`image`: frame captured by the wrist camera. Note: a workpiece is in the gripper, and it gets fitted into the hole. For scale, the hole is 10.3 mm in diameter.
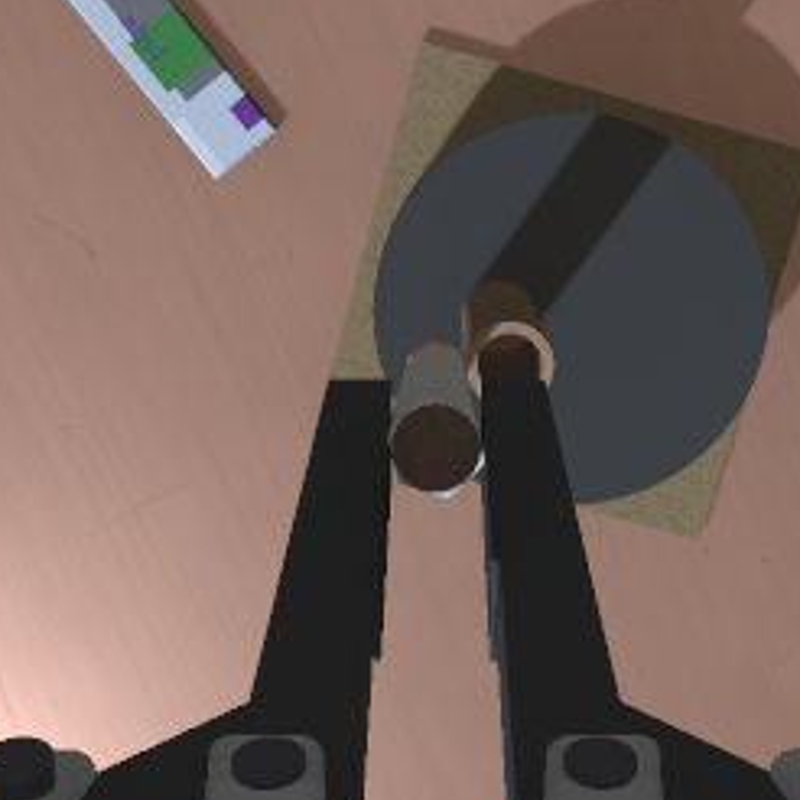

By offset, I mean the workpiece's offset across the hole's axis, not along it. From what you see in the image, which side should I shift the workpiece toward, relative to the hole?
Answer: The right

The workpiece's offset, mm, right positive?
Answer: -11.6 mm

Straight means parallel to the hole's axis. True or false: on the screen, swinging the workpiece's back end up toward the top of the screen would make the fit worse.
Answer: True

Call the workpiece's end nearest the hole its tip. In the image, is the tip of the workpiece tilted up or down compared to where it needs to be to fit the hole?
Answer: down

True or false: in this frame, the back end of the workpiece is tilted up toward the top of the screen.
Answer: True
